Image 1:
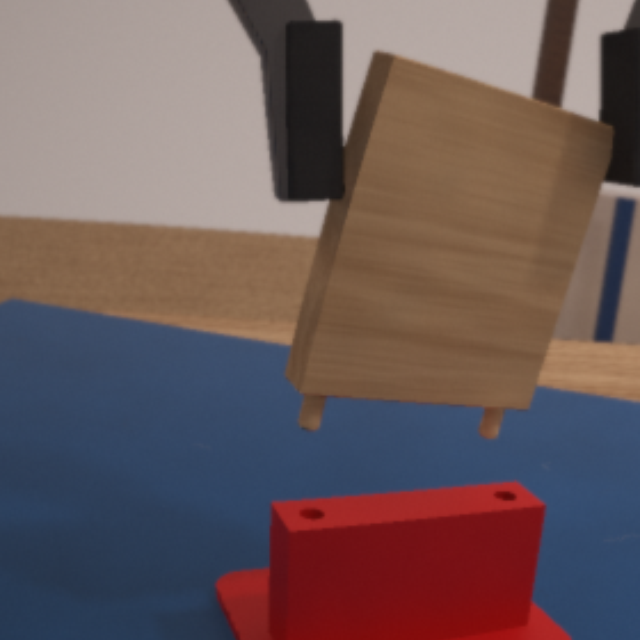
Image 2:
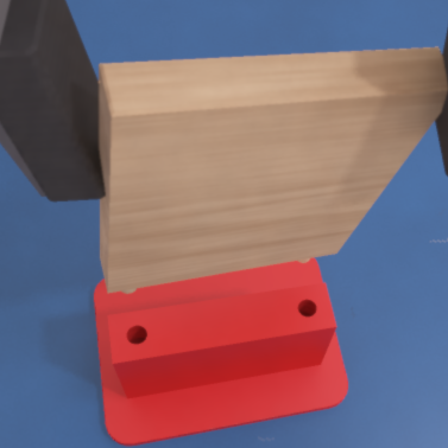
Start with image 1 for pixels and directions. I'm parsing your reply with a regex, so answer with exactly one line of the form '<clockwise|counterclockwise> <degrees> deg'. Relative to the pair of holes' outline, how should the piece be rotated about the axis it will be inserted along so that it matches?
clockwise 5 deg
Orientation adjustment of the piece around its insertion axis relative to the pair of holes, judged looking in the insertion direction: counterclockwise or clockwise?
clockwise
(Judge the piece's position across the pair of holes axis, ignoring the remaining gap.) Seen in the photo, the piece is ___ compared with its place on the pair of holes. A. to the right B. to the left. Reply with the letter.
B
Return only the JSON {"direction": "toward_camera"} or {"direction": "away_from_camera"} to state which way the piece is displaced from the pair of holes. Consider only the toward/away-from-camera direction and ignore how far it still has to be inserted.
{"direction": "away_from_camera"}
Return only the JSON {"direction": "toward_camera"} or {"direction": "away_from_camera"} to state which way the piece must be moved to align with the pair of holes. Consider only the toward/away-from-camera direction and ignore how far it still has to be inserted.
{"direction": "toward_camera"}
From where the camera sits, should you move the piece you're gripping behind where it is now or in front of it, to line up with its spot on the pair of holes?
In front
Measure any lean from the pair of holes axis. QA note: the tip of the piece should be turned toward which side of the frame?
Right
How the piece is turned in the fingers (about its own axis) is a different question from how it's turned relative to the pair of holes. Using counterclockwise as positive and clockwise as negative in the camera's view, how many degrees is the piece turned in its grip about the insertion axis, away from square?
+14°
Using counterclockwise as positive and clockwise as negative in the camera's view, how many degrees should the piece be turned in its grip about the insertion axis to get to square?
-14°
